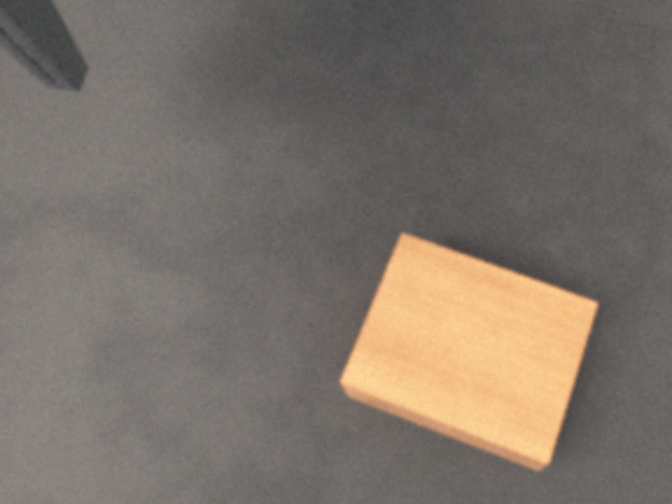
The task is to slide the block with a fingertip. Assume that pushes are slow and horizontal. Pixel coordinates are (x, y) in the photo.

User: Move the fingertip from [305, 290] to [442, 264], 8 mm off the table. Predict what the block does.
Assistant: It slides, and turns clockwise by about 25° (seen from above).
